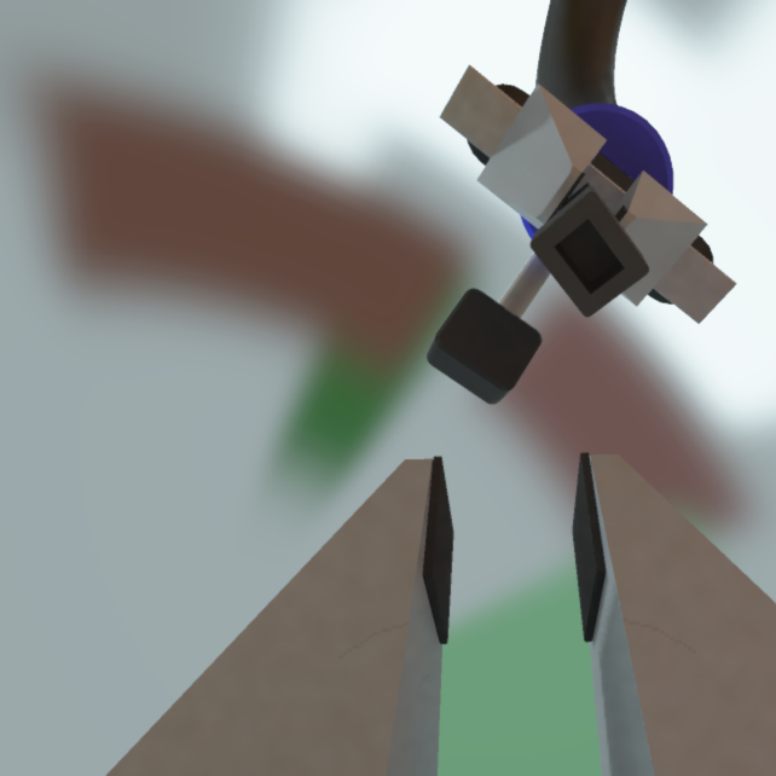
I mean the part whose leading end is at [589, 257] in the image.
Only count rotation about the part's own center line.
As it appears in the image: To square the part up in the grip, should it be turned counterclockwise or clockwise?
Counterclockwise

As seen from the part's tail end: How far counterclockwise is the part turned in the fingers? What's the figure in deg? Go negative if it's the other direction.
+14
